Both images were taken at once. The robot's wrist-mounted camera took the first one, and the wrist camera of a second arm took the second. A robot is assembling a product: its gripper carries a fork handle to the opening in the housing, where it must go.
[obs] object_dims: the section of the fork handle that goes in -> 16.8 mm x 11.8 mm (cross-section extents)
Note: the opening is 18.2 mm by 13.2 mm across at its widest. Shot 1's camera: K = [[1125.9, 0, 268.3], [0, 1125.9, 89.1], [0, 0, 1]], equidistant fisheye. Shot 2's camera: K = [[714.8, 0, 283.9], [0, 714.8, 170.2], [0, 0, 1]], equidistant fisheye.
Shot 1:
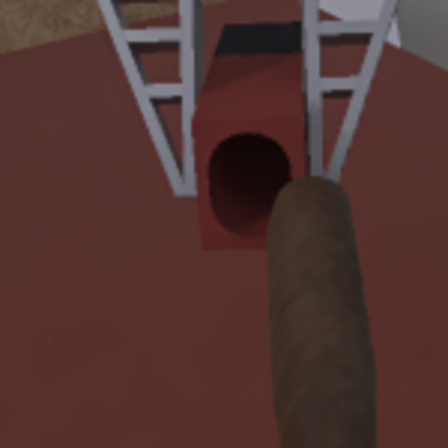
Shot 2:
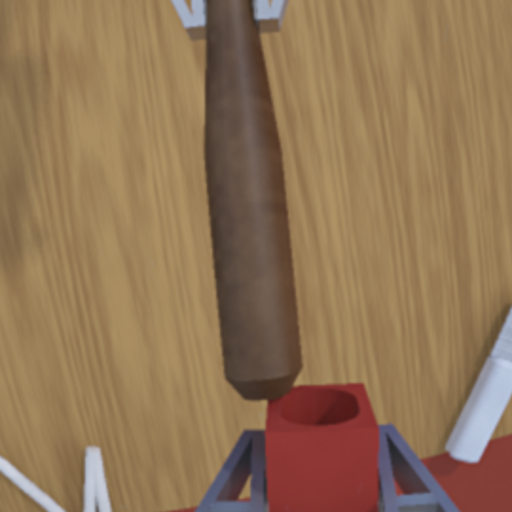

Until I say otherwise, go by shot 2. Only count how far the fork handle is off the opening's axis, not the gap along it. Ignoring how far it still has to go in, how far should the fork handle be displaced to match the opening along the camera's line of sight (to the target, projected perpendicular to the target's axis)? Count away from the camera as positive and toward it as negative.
-3.7 mm

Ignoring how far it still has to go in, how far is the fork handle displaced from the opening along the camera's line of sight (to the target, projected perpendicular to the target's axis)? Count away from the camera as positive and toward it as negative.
+3.7 mm

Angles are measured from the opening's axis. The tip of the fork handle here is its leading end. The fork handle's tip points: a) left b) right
b

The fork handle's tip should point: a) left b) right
a

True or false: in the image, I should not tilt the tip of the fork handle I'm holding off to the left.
False

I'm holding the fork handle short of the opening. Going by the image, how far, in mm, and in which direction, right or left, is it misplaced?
8.7 mm, left

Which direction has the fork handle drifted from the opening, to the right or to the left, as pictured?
It has drifted to the left.

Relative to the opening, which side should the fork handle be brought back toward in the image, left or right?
Right

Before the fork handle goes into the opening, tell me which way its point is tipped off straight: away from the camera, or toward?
Toward

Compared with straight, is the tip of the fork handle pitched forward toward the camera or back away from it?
The tip is pitched forward toward the camera.
